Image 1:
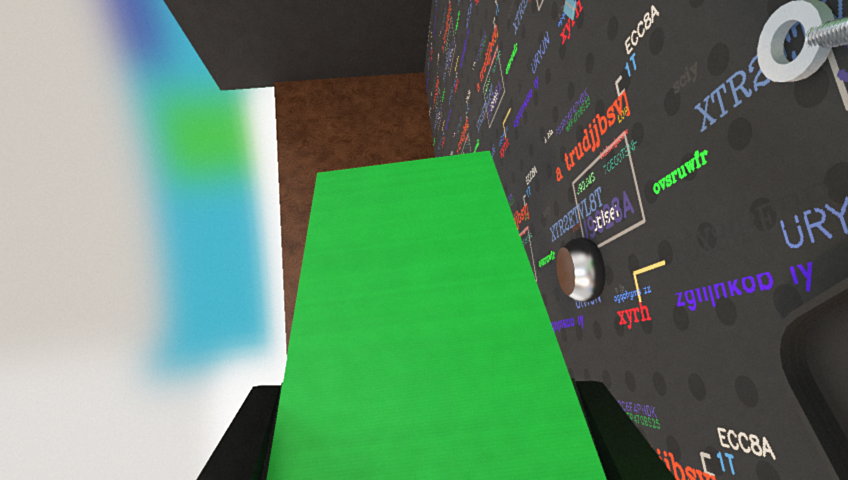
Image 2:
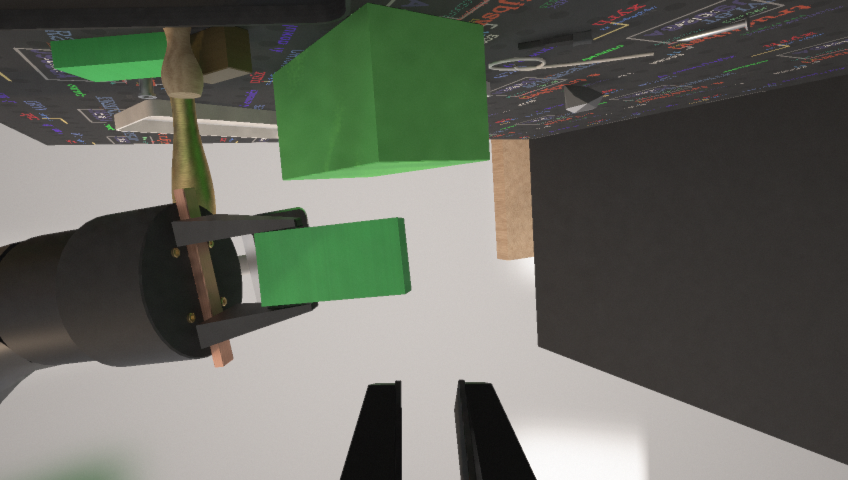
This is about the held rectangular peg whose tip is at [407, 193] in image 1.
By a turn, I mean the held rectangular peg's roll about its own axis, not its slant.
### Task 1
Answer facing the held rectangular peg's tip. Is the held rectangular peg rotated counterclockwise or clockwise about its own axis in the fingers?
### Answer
clockwise

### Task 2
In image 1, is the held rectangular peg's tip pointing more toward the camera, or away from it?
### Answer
away

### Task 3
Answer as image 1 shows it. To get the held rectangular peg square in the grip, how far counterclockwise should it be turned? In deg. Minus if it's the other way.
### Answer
-7.8
